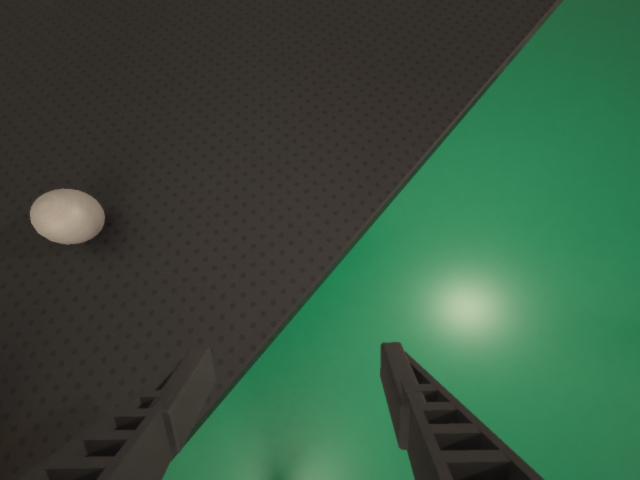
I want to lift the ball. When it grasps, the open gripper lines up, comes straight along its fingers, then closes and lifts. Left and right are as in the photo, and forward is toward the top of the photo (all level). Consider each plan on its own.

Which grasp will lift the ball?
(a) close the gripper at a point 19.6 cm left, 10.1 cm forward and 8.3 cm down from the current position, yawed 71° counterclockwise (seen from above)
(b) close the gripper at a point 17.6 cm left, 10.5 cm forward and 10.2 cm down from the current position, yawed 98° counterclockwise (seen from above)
(a)

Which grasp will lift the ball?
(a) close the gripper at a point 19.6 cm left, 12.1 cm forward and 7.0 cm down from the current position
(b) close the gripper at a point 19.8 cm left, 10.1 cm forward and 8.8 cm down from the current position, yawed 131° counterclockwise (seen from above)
(b)

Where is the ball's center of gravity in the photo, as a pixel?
[69, 216]

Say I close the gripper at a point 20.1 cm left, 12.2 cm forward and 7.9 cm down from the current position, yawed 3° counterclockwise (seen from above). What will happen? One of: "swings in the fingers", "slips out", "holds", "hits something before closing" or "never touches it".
slips out

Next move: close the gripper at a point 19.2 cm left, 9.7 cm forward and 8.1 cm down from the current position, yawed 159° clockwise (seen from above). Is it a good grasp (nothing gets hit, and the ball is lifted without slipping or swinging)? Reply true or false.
true

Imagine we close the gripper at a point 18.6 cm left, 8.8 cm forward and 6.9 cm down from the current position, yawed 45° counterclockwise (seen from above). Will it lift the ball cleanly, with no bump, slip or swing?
No

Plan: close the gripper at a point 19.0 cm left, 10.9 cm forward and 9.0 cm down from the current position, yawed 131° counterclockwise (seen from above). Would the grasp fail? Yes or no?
No
